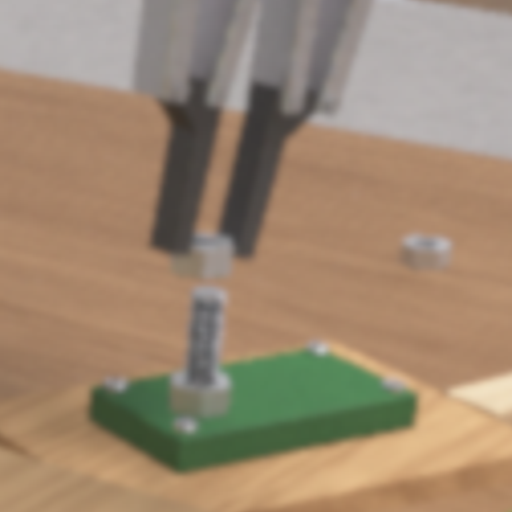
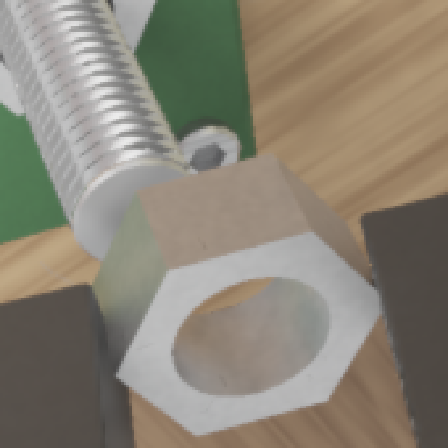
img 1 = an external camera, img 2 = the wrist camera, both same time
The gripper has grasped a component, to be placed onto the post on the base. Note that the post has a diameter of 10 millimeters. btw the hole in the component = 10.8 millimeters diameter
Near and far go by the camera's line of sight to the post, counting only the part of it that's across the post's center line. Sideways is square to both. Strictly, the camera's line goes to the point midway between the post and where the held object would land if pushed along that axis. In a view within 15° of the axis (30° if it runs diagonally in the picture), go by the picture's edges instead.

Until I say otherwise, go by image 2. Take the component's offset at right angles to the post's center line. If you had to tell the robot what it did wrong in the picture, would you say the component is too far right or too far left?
I'd say it's too far right.
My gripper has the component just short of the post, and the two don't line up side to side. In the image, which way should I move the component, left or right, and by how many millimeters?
Left, 3.7 mm
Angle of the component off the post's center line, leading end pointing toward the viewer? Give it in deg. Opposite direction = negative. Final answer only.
1
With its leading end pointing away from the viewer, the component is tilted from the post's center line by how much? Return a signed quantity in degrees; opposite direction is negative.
-1
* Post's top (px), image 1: [208, 291]
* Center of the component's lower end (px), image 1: [199, 271]
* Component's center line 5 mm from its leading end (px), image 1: [201, 253]
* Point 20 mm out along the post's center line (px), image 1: [214, 222]
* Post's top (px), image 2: [138, 215]
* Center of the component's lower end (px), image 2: [215, 255]
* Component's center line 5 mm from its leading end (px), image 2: [236, 303]
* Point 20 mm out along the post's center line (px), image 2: [222, 405]
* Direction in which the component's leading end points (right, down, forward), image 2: [-0.16, -0.67, 0.73]
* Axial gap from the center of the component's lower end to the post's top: 6.5 mm
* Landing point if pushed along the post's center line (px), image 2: [187, 199]
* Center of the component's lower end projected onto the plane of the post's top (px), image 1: [197, 293]
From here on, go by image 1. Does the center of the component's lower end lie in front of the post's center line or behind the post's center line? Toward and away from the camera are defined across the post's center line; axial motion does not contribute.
In front
